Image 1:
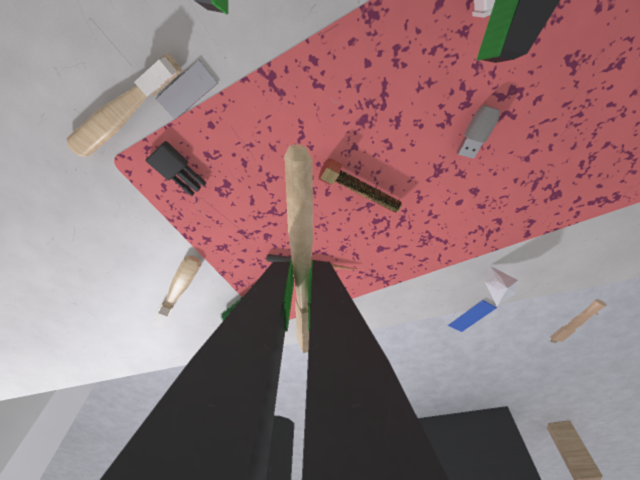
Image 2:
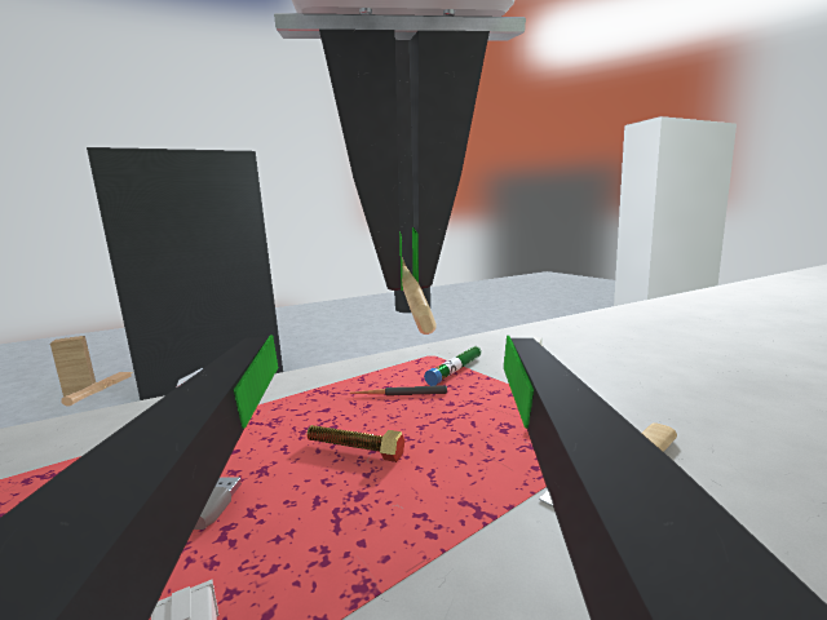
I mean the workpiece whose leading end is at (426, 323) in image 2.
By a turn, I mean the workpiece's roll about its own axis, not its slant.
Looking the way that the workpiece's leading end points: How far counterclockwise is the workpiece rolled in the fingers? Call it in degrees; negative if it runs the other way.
-19
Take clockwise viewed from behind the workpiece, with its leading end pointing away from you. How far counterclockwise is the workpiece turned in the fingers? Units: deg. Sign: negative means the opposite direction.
-19
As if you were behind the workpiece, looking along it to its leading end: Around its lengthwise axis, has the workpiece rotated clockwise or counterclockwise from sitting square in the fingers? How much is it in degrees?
Clockwise, 19°
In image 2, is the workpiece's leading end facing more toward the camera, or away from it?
Toward
